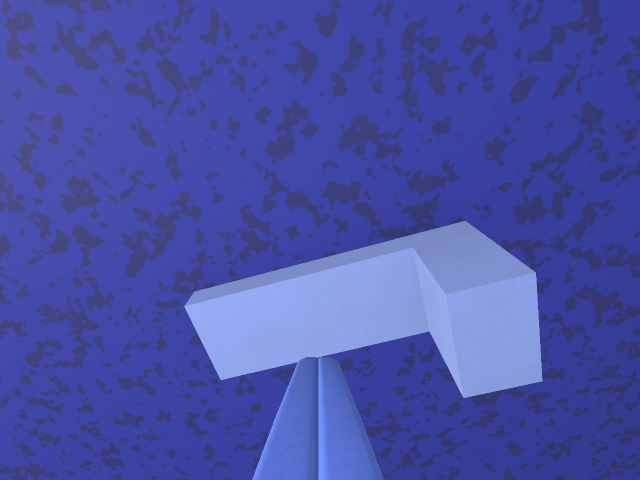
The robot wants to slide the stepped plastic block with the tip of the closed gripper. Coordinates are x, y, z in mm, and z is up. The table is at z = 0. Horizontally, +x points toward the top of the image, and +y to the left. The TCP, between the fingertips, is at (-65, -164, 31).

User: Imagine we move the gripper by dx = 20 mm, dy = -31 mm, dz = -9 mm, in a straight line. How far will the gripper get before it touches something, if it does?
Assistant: About 28 mm

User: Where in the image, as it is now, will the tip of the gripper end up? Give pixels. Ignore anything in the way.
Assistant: (436, 279)

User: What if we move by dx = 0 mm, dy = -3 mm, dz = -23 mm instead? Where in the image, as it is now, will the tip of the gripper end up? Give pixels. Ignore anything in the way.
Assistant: (328, 315)

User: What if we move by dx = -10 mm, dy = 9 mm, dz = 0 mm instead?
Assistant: (283, 397)

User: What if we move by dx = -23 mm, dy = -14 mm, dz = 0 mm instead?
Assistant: (367, 432)

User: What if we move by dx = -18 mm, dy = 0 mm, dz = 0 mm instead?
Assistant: (318, 419)
